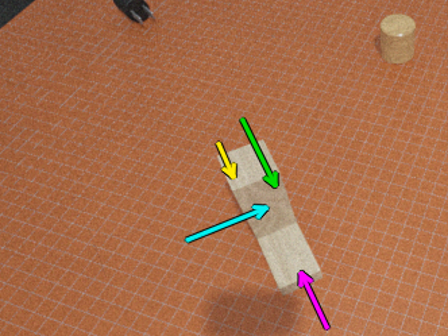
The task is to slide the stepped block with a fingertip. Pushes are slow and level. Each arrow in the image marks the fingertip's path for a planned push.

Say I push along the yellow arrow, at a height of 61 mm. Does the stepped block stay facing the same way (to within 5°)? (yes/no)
no

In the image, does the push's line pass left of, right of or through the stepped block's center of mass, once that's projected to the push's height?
Left of it

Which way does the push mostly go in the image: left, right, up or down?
down

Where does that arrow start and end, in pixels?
From [218, 143] to [233, 176]
